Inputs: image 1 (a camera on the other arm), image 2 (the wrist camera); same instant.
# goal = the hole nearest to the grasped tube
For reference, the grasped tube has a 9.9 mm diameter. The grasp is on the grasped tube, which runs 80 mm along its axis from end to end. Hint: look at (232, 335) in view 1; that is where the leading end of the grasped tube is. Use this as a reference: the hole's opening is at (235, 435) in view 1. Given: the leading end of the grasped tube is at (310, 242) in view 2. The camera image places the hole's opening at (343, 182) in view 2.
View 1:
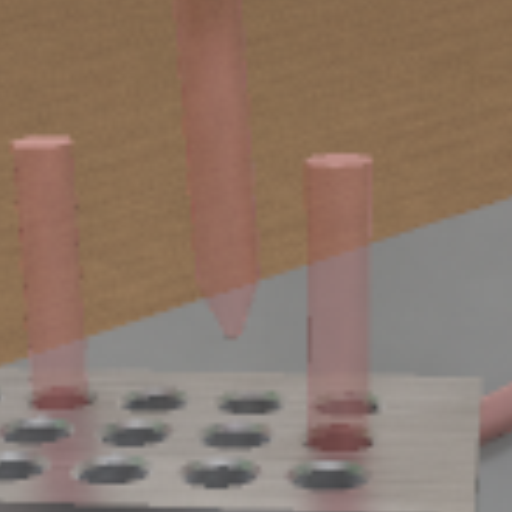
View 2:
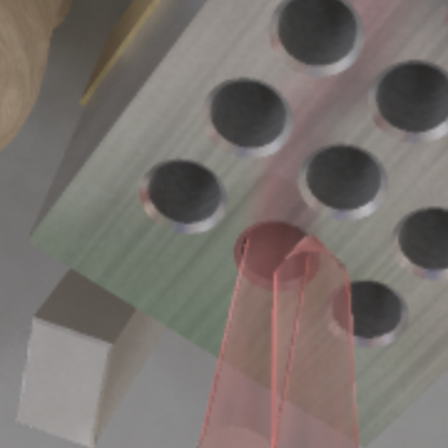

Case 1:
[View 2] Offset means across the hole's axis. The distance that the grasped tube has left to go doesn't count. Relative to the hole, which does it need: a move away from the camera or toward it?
away
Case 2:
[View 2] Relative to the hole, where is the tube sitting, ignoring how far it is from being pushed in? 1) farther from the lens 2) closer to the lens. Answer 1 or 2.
2
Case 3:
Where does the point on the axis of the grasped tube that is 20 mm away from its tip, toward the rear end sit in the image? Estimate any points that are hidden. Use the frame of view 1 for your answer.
(223, 206)
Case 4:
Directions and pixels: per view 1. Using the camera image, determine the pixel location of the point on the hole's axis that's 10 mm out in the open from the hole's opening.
(234, 376)
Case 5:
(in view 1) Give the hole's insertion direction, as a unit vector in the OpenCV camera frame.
[0.04, 0.91, 0.40]
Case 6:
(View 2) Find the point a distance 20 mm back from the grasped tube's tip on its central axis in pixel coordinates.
(312, 334)
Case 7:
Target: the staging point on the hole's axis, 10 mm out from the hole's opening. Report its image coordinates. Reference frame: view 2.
(336, 221)
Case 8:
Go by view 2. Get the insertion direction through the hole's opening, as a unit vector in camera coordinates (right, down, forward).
[0.11, -0.61, 0.79]
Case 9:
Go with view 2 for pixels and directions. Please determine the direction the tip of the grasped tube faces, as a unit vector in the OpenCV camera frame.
[0.00, -0.61, 0.79]
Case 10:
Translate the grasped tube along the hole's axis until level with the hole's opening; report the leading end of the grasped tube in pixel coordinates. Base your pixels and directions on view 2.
(323, 172)
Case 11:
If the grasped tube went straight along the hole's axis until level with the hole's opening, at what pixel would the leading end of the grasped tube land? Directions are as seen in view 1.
(235, 442)
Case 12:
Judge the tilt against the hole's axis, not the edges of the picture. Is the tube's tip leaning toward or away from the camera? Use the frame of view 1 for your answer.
It's leaning toward the camera.
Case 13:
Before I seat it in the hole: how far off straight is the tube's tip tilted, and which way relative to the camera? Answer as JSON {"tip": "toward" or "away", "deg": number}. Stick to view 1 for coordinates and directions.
{"tip": "toward", "deg": 6}
